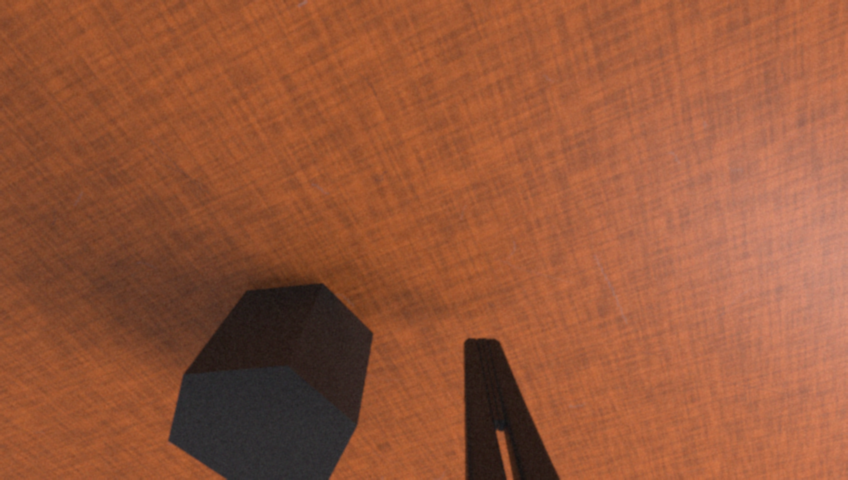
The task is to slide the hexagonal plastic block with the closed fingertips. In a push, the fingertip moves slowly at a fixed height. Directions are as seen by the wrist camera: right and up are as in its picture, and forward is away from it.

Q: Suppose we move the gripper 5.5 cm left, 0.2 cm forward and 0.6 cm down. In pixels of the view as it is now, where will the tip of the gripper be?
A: [336, 355]

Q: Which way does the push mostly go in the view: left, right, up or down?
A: left

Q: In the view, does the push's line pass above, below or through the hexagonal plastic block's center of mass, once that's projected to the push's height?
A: Through it

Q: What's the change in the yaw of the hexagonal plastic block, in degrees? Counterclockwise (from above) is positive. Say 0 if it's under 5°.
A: 0

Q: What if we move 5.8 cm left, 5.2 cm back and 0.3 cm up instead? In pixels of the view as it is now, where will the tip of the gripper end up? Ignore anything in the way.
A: [275, 388]

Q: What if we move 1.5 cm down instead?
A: [481, 380]

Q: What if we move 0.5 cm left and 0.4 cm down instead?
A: [468, 353]
